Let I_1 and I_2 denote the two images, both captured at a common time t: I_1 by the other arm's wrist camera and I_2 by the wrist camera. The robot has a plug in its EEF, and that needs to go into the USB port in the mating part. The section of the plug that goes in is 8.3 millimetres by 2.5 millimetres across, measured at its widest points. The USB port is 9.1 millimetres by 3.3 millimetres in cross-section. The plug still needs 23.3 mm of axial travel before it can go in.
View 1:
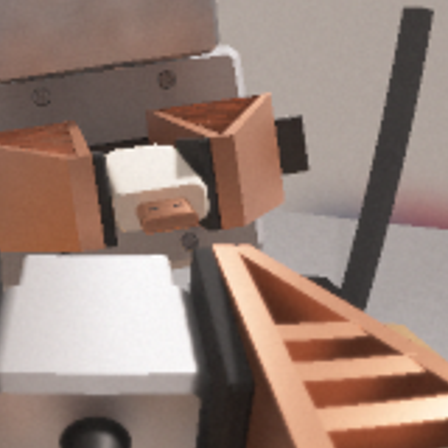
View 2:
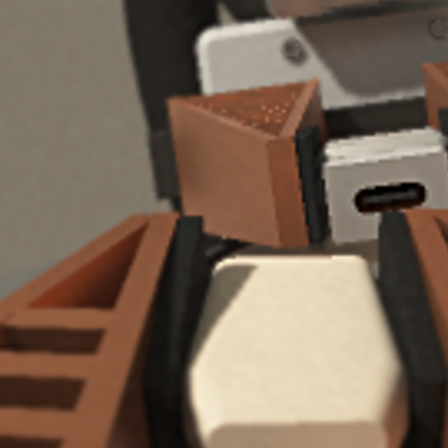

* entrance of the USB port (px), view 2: x=390, y=198
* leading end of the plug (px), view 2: x=292, y=266
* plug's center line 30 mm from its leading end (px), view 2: x=295, y=406
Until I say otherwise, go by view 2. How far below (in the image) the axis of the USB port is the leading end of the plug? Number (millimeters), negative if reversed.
3.5
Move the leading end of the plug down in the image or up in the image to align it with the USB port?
up
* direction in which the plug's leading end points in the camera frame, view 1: [0.07, 0.22, -0.97]
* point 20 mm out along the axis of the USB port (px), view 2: x=395, y=226
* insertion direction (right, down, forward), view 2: [0.06, -0.04, 1.00]
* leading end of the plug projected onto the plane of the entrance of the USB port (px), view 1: x=190, y=310
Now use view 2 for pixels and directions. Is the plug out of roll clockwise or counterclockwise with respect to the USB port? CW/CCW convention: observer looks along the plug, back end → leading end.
clockwise
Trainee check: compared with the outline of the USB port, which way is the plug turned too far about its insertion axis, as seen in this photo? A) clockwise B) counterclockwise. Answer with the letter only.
A
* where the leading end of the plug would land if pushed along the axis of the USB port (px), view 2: x=308, y=225
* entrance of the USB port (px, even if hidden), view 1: x=95, y=295
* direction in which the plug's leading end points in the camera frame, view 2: [-0.03, -0.12, 0.99]
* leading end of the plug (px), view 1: x=170, y=222
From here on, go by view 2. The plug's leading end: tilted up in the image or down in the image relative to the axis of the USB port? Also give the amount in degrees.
up, 5°
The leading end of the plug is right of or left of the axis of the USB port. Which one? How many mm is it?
left, 10.1 mm
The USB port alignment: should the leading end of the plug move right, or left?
right
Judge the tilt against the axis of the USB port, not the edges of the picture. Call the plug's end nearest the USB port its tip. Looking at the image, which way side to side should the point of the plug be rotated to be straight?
Right
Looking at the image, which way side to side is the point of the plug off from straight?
Left
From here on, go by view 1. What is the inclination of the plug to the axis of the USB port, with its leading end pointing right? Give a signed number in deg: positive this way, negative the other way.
5
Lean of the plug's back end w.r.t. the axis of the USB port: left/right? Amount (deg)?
left, 5°
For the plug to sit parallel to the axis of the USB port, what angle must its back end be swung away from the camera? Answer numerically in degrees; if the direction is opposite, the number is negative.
-5
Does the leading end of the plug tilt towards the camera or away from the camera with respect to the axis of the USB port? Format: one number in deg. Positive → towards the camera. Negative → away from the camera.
5
